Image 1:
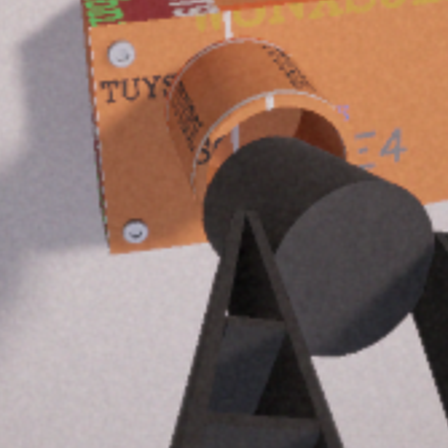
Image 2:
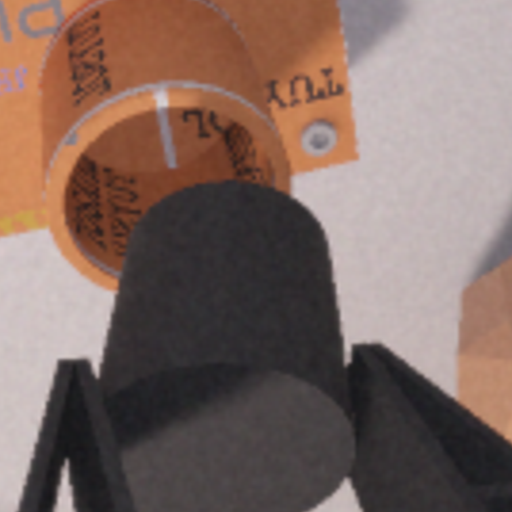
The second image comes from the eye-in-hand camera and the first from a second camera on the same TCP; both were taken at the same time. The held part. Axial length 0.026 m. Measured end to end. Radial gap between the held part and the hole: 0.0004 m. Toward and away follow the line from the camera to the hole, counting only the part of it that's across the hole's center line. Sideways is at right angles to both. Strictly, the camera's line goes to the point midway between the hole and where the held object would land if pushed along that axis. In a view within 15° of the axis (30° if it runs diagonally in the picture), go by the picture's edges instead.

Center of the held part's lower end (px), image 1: (268, 203)
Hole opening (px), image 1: (278, 174)
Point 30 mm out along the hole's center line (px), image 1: (336, 270)
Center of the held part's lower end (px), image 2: (227, 259)
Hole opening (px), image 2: (170, 201)
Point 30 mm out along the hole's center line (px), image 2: (203, 370)
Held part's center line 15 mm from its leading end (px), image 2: (223, 363)
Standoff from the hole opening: 11.4 mm
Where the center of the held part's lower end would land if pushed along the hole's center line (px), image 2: (213, 202)
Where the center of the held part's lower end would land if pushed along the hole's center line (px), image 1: (250, 171)

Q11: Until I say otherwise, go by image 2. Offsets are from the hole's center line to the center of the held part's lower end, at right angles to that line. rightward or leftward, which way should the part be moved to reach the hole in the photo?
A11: leftward

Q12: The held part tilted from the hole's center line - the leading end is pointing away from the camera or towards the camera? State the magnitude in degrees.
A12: 6.1° towards

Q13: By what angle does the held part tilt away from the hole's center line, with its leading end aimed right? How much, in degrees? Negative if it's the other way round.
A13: 10.4

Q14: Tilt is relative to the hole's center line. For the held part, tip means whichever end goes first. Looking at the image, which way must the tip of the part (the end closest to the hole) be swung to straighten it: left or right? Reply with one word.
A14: left

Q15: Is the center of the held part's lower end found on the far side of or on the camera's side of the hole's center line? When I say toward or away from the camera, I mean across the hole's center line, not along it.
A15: Far side

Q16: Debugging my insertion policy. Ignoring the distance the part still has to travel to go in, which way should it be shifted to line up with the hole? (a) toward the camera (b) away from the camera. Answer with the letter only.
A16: a
